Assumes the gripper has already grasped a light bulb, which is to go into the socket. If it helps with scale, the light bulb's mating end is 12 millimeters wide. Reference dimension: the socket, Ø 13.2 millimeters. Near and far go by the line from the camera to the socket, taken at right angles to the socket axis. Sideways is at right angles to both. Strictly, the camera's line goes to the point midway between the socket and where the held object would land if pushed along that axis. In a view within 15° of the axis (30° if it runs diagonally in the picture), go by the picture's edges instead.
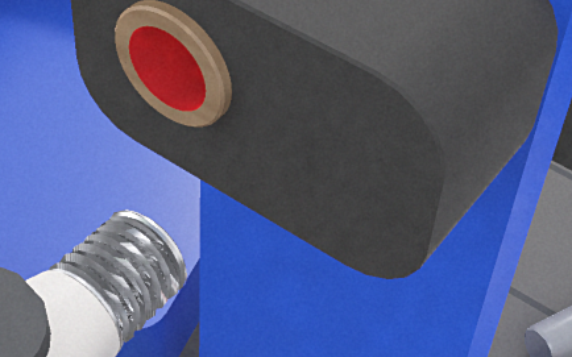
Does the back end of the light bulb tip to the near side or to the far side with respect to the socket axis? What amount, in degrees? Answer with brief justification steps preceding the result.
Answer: Leading end at x=149, y=249
10 mm back along its center line: x=90, y=303
If it were straight, that would be at x=90, y=305
The difference has a component of 1.2 px to the near side
At about 3.78 px/mm, that's 1.2 / 3.78 = 0.3 mm
Its back end leans asin(0.3 / 10) = 2° that way, so its leading end points to the far side
=> near side, 2°
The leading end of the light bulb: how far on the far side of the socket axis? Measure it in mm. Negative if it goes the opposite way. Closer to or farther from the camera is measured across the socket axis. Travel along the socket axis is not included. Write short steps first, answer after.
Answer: Leading end at x=149, y=249, socket at x=166, y=69
Gap along the axis ≈ 23.8 mm
Pushed straight in, it lands at x=271, y=135
Its miss has a component of 35.8 px to the near side
Scale that way ≈ 4.42 px/mm
Offset = 35.8 / 4.42 = 8.1 mm
=> -8.1
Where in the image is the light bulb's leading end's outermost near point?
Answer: x=170, y=234
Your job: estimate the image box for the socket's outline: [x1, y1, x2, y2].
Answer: [128, 26, 205, 111]
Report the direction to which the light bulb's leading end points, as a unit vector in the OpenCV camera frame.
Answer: [0.57, -0.54, 0.62]
